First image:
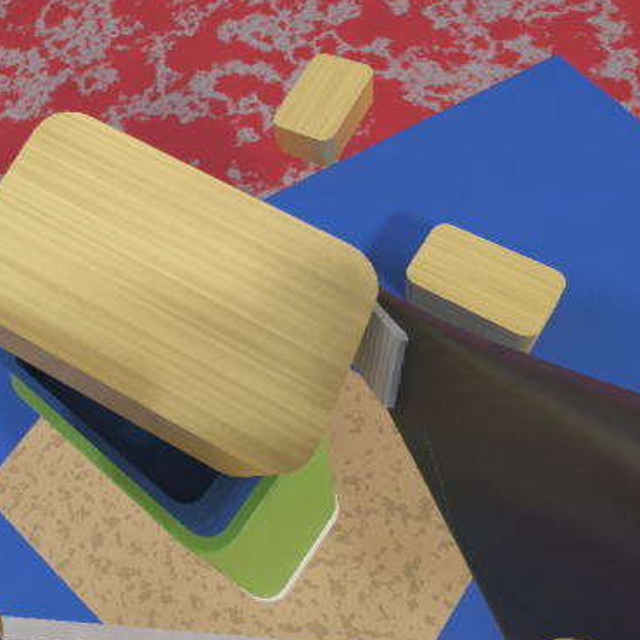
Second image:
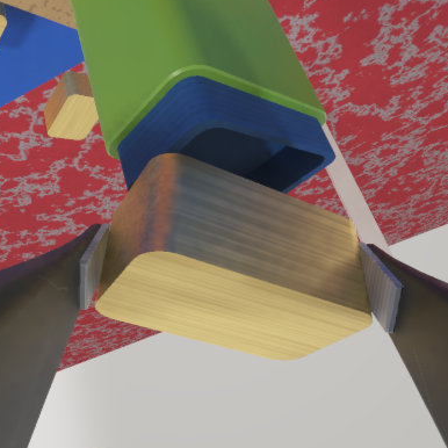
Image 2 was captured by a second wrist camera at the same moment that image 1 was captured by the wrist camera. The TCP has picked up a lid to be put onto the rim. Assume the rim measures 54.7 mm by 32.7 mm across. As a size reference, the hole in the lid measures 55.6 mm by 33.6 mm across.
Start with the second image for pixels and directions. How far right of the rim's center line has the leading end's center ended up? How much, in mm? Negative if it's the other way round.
-6.2
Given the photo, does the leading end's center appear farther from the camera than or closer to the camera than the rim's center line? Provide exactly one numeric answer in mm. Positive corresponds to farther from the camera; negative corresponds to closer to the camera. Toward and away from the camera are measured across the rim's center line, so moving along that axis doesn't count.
4.1
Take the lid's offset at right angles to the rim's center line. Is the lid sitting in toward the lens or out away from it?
out
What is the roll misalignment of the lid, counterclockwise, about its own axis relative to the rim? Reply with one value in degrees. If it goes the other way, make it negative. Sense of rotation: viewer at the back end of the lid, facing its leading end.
12
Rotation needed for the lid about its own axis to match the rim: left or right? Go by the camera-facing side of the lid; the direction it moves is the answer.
Right
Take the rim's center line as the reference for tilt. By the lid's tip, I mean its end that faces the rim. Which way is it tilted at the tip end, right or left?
right
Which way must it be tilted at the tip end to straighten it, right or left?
left
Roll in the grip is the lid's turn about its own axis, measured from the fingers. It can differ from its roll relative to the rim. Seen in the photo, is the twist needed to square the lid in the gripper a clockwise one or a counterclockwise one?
It's a counterclockwise twist.
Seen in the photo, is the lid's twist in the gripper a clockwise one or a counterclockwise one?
It's a clockwise twist.
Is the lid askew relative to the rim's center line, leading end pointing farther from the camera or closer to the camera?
Farther
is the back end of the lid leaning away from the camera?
no
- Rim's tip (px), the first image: (136, 365)
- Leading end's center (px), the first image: (147, 313)
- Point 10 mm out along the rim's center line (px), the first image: (122, 346)
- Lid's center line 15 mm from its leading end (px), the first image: (156, 293)
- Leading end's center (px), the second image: (232, 224)
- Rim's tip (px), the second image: (238, 173)
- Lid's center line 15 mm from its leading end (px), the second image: (231, 275)
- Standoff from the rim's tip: 11.3 mm
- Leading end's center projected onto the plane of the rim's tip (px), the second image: (219, 187)
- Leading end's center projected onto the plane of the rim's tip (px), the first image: (161, 336)
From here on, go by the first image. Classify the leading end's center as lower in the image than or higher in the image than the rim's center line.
Higher
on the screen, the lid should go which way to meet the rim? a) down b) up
a
